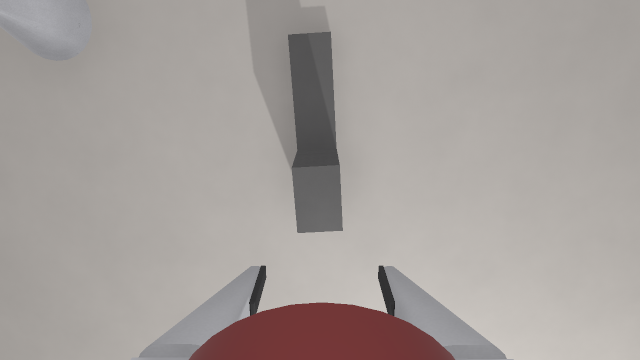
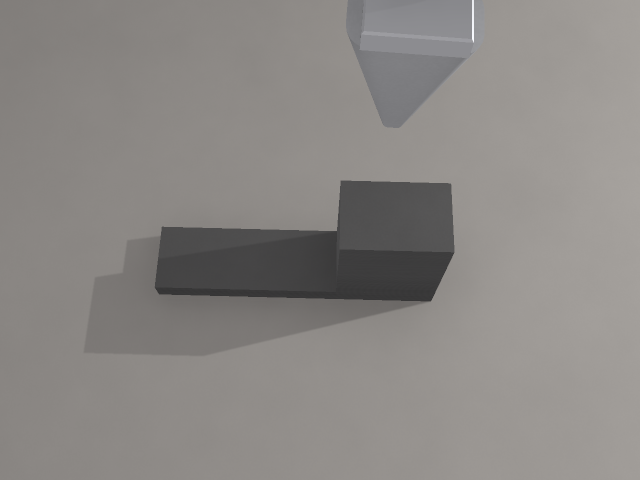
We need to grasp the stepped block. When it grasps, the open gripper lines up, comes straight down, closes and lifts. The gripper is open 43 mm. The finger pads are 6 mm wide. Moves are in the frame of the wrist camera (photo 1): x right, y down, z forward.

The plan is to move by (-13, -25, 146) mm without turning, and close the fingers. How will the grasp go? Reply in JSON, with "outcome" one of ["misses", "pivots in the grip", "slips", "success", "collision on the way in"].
{"outcome": "collision on the way in"}

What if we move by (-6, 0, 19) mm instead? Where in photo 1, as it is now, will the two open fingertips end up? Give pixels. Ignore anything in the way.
(260, 259) and (358, 259)

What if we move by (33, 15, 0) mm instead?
(351, 309) and (463, 309)

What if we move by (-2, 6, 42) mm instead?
(274, 261) and (359, 261)
